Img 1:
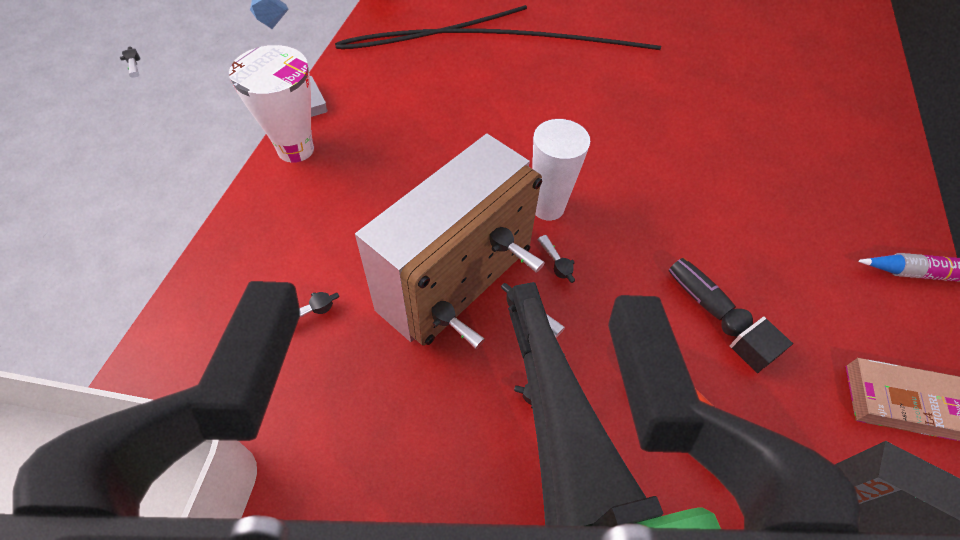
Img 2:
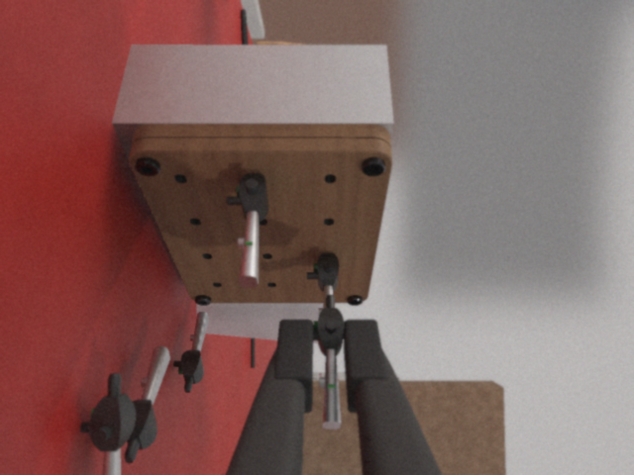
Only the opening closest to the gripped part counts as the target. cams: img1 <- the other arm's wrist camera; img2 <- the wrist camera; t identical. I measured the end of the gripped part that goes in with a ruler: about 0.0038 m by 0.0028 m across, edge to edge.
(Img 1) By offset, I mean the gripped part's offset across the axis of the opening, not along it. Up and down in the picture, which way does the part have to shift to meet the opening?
Down
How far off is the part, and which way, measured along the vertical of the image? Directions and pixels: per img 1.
1.1 mm toward the top
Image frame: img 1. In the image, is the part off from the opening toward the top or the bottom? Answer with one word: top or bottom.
top
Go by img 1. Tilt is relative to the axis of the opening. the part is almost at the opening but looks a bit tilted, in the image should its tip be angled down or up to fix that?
its tip should be angled down.
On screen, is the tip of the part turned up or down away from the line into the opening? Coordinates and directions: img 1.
up
